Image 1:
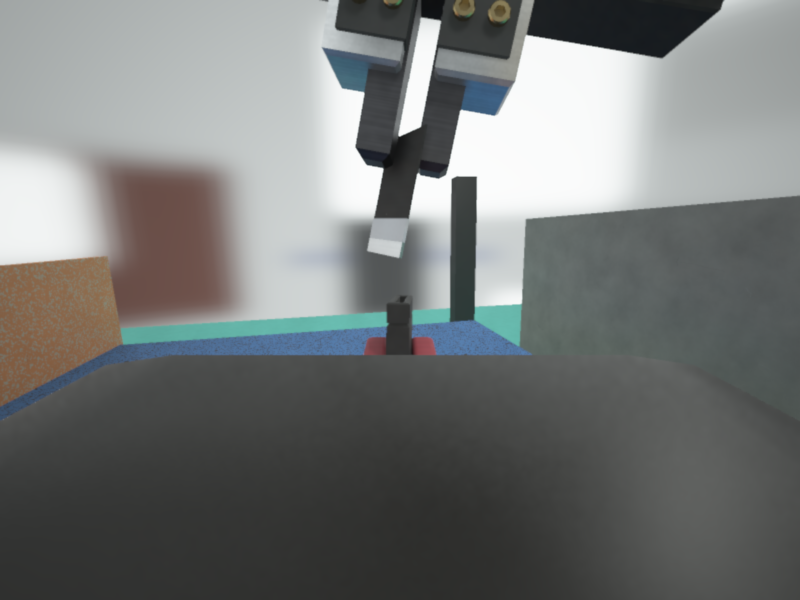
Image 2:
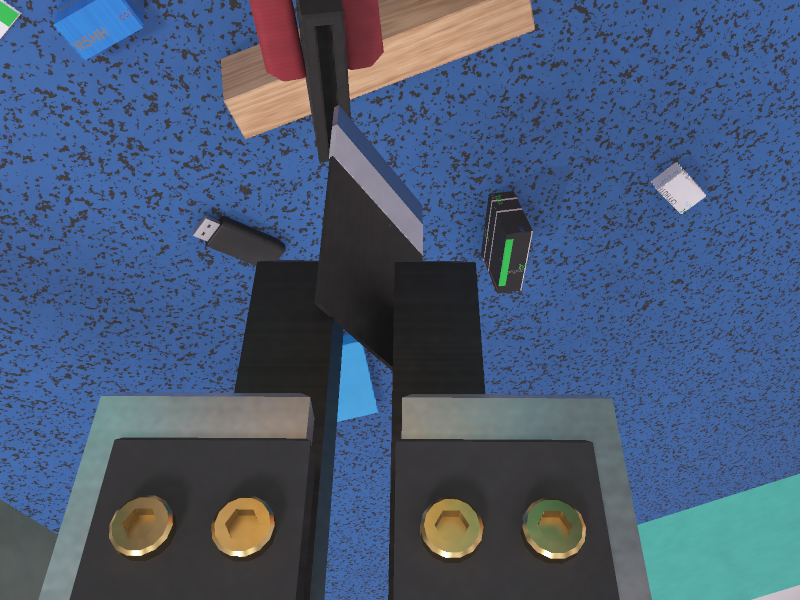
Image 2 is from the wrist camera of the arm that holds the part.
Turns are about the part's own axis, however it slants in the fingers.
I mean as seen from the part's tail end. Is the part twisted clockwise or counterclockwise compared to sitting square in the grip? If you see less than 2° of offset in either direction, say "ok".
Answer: Counterclockwise

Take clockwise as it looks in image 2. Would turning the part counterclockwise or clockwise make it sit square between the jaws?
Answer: Clockwise
